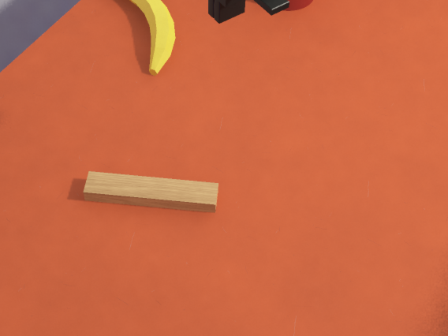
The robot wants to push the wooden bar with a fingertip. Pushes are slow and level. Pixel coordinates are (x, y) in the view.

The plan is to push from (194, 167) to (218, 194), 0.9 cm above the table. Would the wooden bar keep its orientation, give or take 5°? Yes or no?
No
